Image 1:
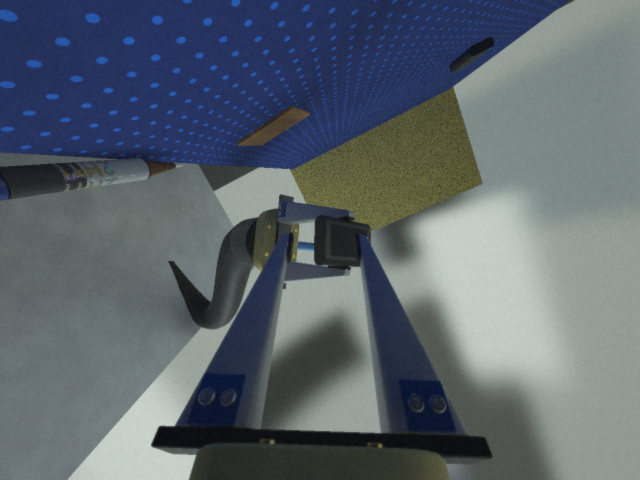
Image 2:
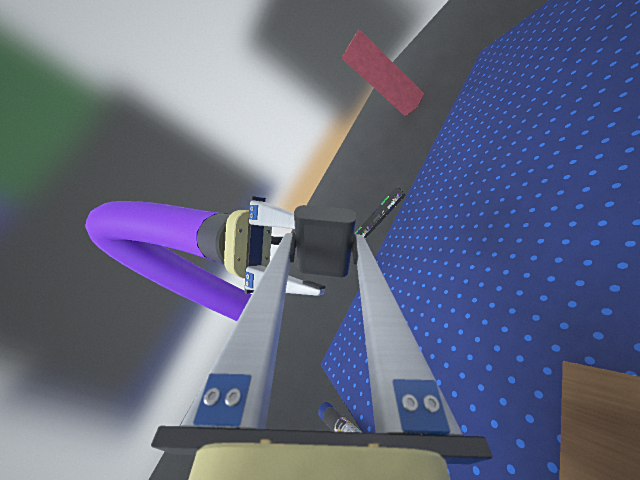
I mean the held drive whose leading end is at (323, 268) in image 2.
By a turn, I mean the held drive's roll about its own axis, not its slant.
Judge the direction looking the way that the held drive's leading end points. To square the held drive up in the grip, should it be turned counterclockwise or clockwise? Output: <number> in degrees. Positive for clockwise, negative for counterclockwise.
-6
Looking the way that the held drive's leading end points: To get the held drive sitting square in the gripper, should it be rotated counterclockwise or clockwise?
counterclockwise
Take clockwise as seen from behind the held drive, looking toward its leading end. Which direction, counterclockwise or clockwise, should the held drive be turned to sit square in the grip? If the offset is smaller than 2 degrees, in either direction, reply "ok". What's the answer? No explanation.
counterclockwise
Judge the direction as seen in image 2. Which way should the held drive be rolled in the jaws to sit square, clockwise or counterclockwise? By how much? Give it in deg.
counterclockwise, 6 degrees
